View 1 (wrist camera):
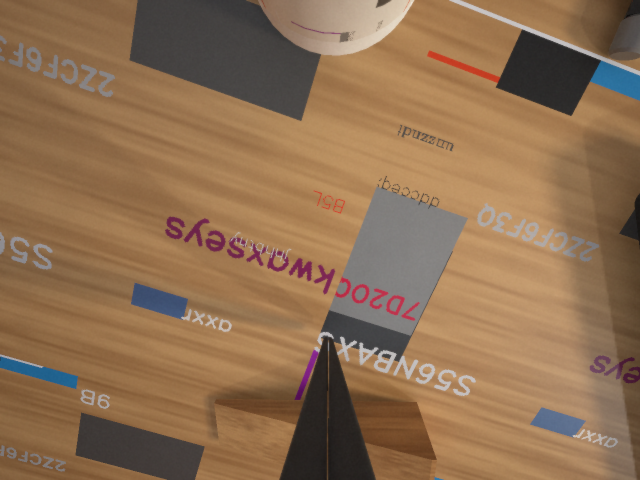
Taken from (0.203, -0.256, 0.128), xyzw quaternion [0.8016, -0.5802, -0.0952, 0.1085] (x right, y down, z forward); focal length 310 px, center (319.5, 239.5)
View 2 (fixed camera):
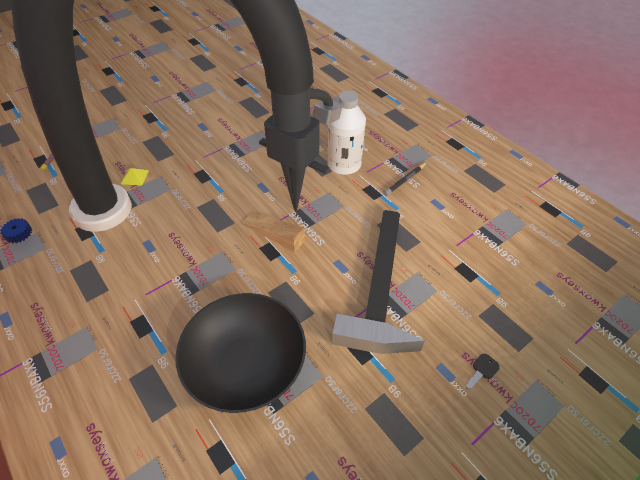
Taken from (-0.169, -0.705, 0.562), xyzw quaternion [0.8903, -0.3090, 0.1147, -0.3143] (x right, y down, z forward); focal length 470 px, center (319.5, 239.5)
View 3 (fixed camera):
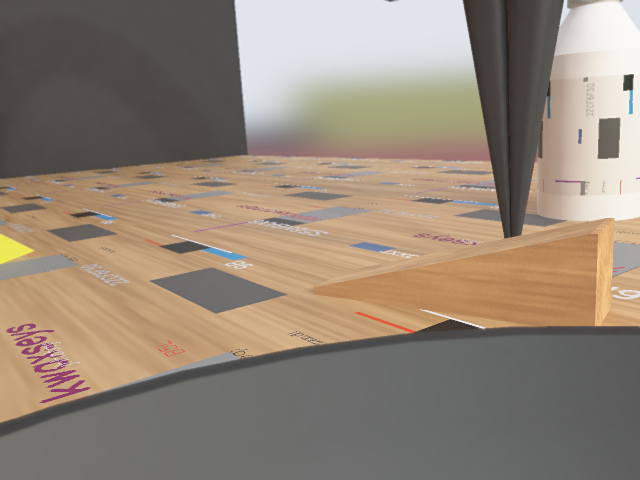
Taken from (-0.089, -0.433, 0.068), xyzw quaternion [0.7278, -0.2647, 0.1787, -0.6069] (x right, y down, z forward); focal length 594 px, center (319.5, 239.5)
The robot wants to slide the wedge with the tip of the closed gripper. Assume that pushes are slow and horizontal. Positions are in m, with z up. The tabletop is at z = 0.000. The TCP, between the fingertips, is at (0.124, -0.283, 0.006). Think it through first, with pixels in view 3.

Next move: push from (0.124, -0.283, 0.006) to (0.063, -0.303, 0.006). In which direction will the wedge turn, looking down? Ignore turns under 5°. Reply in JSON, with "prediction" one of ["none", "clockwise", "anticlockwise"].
Center of mass: (487, 276)
Path: (512, 252) to (455, 293)
Looking along the push, its line passes 0.008 m right of the center of mass.
Pushing on the right turns it counterclockwise.
Answer: {"prediction": "anticlockwise"}
